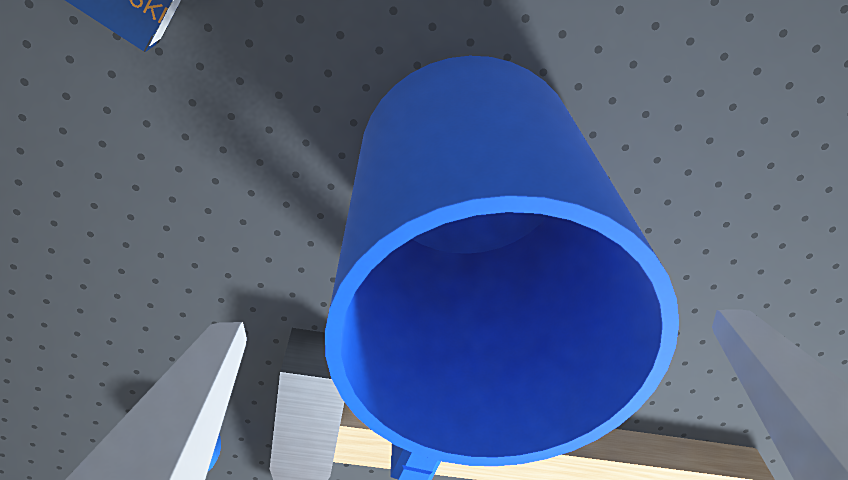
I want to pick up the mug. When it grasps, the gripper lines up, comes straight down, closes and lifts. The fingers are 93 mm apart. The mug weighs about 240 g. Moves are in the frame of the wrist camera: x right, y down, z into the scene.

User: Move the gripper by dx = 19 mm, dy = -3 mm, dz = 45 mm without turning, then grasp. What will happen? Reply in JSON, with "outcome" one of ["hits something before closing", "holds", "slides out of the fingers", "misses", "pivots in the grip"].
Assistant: {"outcome": "hits something before closing"}

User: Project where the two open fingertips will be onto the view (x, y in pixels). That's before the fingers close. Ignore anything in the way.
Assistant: (363, 296) and (705, 287)

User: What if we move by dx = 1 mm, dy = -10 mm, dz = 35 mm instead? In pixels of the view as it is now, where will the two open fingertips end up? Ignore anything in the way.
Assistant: (289, 269) and (654, 260)

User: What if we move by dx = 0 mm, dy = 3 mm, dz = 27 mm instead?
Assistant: (277, 325) and (661, 316)

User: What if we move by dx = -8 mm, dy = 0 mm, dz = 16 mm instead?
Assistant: (232, 319) and (646, 309)

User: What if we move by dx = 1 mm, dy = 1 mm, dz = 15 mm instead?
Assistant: (269, 327) and (686, 316)

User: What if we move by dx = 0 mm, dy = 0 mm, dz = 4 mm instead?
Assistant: (250, 327) and (705, 316)

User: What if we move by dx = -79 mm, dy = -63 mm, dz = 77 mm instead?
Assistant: (71, 101) and (358, 93)

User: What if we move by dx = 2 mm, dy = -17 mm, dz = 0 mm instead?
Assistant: (253, 243) and (723, 231)
